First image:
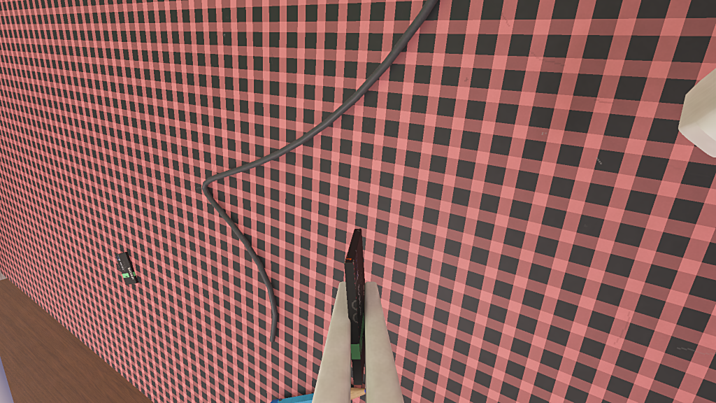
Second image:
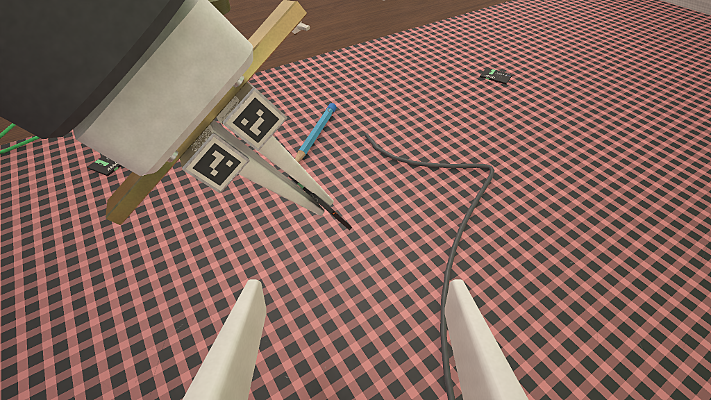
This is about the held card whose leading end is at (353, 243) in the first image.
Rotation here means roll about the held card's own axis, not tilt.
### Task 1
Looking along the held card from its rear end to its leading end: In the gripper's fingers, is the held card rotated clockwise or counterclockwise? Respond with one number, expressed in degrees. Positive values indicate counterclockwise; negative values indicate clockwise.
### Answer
5
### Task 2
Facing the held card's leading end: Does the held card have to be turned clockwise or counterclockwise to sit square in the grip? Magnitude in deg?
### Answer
5 deg counterclockwise
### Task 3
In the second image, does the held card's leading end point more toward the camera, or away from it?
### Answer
toward
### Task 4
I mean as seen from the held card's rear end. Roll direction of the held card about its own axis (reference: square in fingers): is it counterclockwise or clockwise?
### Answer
counterclockwise
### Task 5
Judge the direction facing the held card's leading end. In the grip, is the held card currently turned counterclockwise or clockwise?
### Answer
clockwise
